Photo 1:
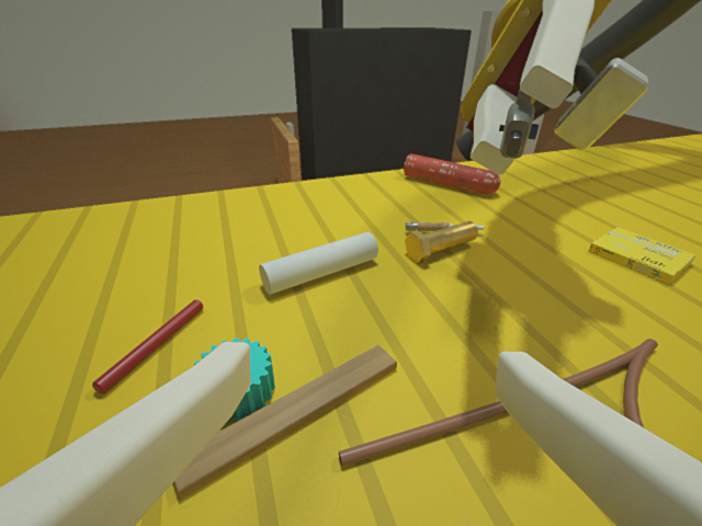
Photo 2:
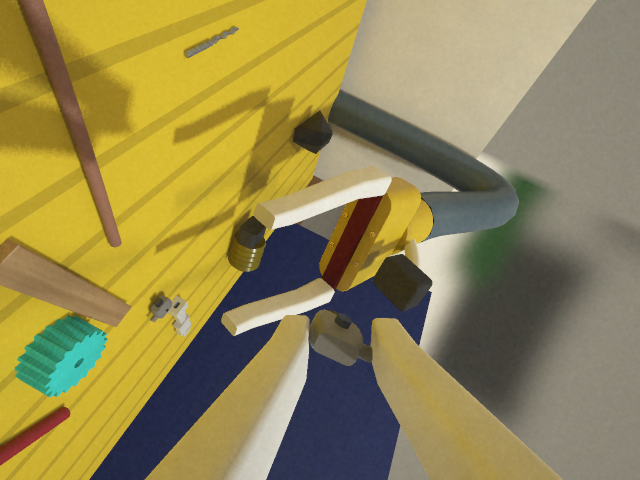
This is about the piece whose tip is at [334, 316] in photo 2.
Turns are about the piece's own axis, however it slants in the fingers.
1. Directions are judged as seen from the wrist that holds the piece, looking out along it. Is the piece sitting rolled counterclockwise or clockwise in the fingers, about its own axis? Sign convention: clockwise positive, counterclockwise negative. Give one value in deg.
24
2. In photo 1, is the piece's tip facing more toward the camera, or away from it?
toward
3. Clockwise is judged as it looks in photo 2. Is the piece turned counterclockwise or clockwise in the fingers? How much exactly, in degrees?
clockwise, 24°
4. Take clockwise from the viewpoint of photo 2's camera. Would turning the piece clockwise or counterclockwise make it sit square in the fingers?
counterclockwise
